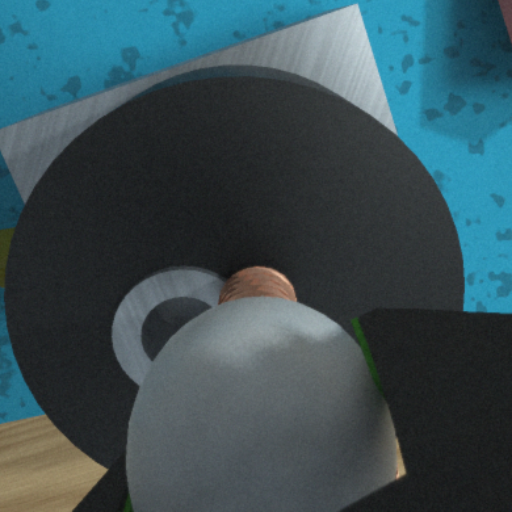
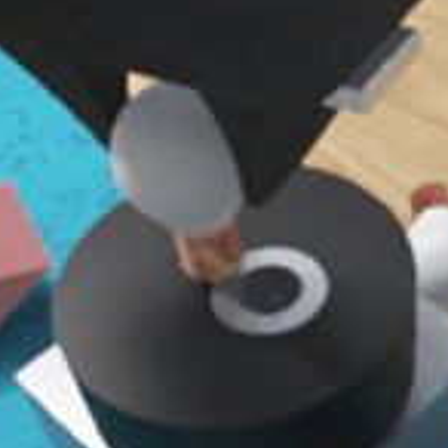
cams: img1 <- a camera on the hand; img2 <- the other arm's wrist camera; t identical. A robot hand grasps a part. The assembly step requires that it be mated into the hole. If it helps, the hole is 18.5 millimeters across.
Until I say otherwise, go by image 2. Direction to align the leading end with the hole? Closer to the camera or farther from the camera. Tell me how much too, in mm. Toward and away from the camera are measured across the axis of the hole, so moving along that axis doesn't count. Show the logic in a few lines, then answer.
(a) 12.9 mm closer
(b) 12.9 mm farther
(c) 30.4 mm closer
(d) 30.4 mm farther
Image 2: leading end at (213, 260), hole at (268, 288)
Image 1: leading end at (257, 301), hole at (183, 335)
Let g be the gap along the axis, d the offset away from image 2's camera, and s the offset to the right in image 2
s ≈ -13.1 mm
In image 2 it looks 9.9 mm out along the axis: 0.71 g + 0.71 d + 0.03 s = 9.9
In image 1 it looks 14.3 mm across the axis (right is positive): 0.99 d - 0.12 s = 14.3
Solving: g = 1.6 mm, d = 12.9 mm
Answer: a

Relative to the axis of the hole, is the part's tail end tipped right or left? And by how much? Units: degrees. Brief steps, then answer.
Leading end at (213, 260)
50 mm back along its center line: (176, 112)
If it were straight, that would be at (182, 107)
The difference has a component of 7.0 px left
At about 4.25 px/mm, that's 7.0 / 4.25 = 1.6 mm
Its tail end leans asin(1.6 / 50) = 2° that way, so its leading end points right
Answer: 2° left

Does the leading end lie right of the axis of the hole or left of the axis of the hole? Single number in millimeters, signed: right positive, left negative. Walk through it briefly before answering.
Leading end at (213, 260), hole at (268, 288)
Gap along the axis ≈ 1.8 mm
Pushed straight in, it lands at (214, 265)
Its miss has a component of 48.6 px left
Scale that way ≈ 3.71 px/mm
Offset = 48.6 / 3.71 = 13.1 mm
Answer: -13.1

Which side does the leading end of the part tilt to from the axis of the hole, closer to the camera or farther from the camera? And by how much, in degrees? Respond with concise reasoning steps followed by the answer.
Leading end at (213, 260)
50 mm back along its center line: (176, 112)
If it were straight, that would be at (182, 107)
The difference has a component of 3.8 px closer to the camera
At about 2.29 px/mm, that's 3.8 / 2.29 = 1.7 mm
Its tail end leans asin(1.7 / 50) = 2° that way, so its leading end points farther from the camera
Answer: 2° farther
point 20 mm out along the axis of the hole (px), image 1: (171, 401)
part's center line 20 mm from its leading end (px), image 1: (259, 357)
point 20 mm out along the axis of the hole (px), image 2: (259, 232)
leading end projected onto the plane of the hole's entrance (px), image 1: (257, 297)
